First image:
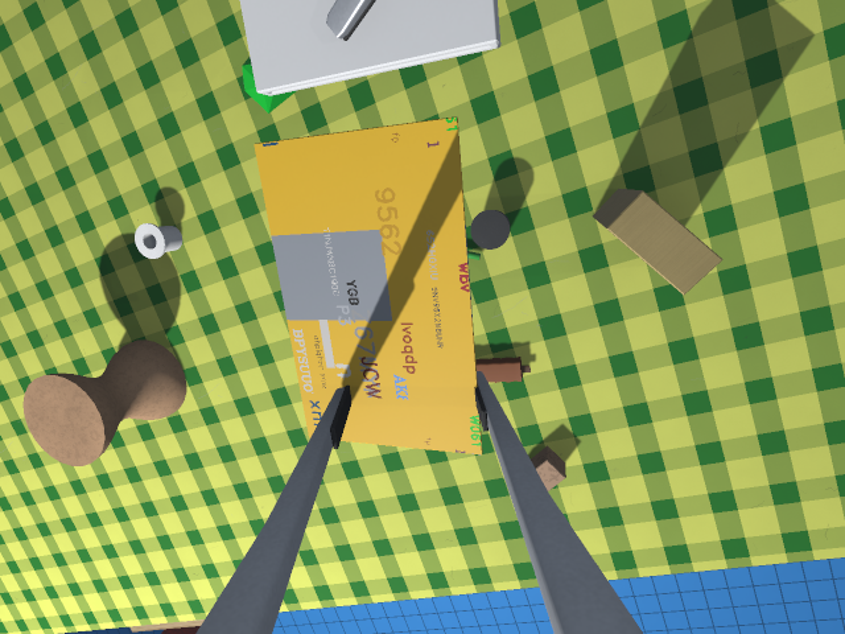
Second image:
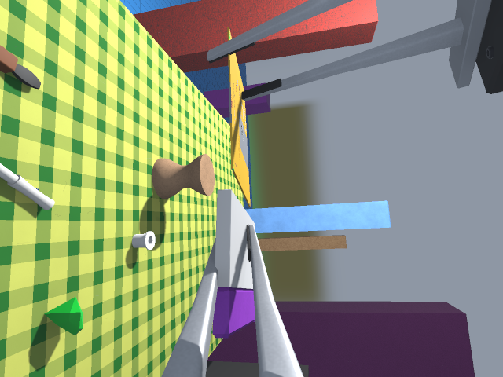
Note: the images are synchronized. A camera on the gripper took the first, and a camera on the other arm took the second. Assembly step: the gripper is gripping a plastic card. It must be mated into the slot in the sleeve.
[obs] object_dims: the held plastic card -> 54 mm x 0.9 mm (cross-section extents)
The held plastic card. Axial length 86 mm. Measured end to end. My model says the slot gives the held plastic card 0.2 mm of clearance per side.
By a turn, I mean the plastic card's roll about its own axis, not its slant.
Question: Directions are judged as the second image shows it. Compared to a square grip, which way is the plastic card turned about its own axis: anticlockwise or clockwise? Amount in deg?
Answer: Clockwise, 20°

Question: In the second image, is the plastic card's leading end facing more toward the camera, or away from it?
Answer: Toward

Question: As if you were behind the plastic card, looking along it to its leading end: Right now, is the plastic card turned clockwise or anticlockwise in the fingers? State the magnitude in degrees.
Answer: Anticlockwise, 20°

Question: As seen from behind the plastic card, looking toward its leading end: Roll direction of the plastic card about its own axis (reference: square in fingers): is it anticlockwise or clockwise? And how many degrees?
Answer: Anticlockwise, 20°

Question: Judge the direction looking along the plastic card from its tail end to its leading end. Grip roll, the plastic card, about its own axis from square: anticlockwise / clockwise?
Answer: Anticlockwise
